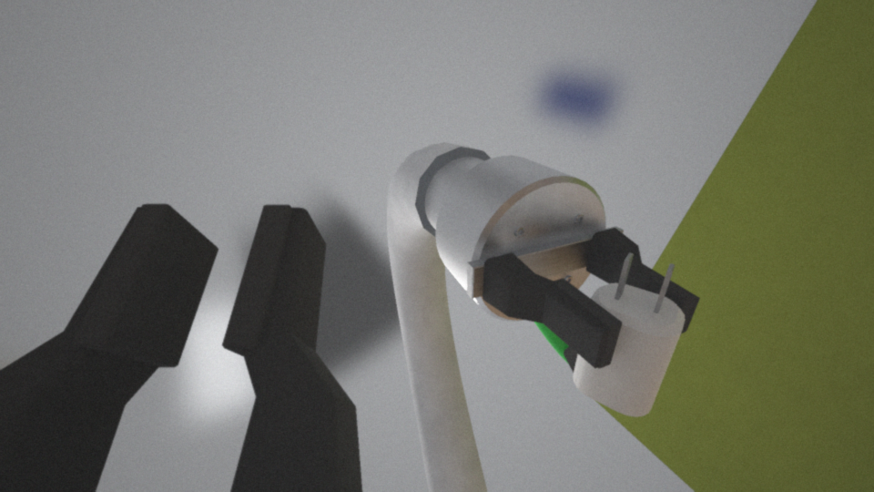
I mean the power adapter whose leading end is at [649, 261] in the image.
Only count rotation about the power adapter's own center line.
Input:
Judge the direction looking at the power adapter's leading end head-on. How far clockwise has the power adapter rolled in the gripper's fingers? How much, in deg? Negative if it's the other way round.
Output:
-29
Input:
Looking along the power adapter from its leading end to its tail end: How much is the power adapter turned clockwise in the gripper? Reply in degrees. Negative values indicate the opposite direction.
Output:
-29
